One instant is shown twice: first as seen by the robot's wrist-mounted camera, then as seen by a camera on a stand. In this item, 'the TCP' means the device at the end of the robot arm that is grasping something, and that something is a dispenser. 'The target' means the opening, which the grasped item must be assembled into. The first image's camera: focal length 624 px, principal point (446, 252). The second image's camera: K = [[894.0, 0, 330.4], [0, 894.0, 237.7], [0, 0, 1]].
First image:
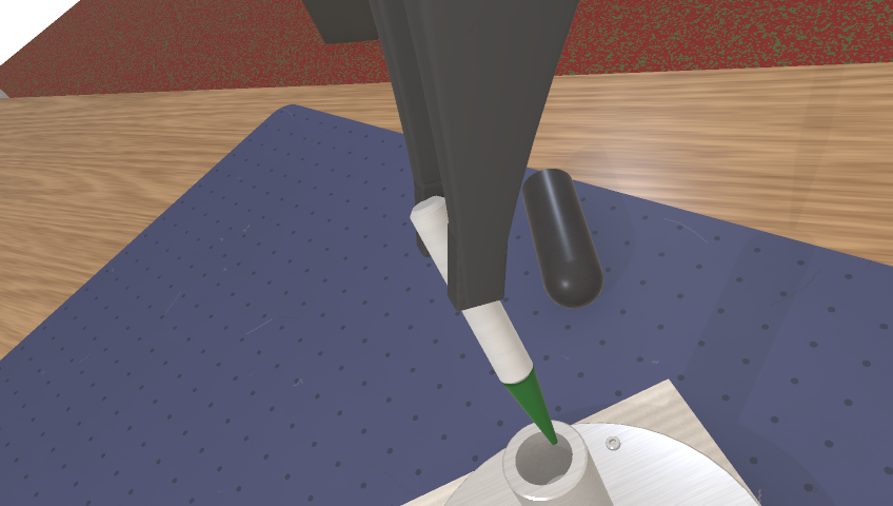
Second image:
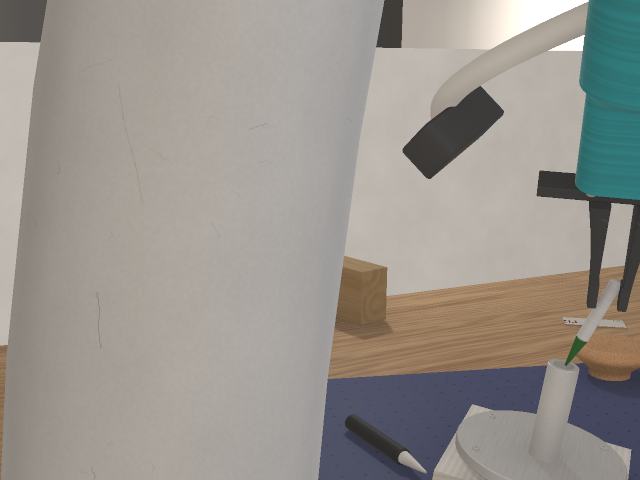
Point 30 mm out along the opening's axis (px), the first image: (495, 369)
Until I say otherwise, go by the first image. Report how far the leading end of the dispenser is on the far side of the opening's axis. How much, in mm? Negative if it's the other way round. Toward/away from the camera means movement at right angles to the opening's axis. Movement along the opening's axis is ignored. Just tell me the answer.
1
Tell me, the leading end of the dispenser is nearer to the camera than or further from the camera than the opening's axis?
Further
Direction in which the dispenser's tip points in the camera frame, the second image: [-0.42, 0.86, 0.31]
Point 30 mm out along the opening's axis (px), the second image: (574, 316)
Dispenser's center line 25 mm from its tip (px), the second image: (587, 329)
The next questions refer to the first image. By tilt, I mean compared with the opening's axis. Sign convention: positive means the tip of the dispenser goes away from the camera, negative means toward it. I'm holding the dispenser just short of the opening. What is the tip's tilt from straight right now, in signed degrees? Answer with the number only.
-17
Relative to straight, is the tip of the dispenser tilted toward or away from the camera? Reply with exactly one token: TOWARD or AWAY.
TOWARD
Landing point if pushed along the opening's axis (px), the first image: (556, 446)
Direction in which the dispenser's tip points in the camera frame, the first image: [0.45, 0.83, 0.33]
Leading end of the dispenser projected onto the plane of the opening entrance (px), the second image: (565, 367)
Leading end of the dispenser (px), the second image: (565, 365)
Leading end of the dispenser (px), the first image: (554, 442)
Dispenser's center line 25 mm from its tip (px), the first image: (503, 347)
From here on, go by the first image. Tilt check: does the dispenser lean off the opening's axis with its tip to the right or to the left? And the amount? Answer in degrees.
1° right
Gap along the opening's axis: 1 mm
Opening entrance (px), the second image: (563, 365)
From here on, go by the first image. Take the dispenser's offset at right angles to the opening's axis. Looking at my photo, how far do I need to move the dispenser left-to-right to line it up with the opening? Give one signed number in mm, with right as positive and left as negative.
-3 mm
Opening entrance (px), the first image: (543, 457)
